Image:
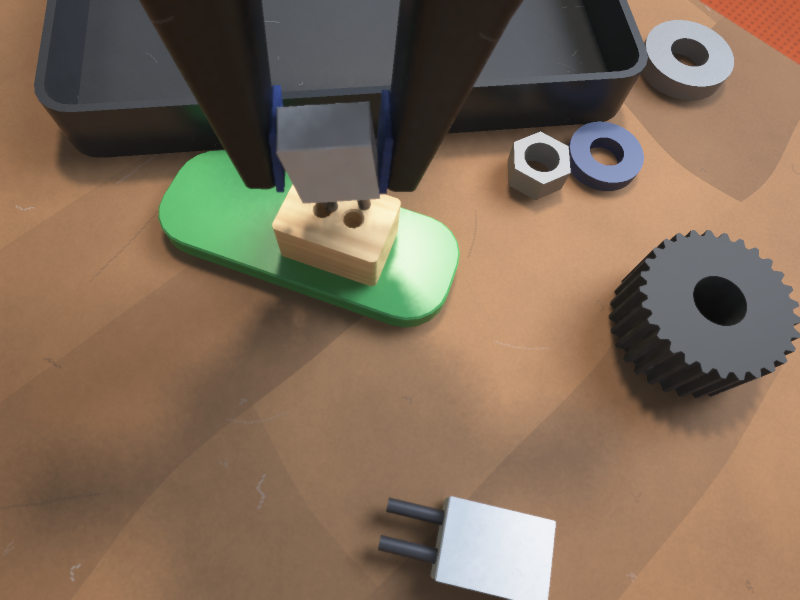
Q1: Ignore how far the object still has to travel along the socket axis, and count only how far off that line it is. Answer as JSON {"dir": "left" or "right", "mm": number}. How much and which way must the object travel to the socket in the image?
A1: {"dir": "left", "mm": 2.8}

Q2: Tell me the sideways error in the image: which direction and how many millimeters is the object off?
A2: Right, 2.8 mm

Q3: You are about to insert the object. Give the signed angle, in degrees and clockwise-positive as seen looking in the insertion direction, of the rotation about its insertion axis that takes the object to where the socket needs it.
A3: +22°

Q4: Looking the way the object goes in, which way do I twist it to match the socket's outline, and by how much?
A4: Clockwise, 22°

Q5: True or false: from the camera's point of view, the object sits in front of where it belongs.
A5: False

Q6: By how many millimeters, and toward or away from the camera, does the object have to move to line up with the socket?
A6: 1.6 mm toward the camera.

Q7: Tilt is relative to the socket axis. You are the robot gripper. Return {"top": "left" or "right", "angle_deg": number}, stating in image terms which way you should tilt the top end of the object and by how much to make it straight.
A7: {"top": "right", "angle_deg": 6}

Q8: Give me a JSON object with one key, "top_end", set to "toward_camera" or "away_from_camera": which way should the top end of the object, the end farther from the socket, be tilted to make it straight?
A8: {"top_end": "away_from_camera"}
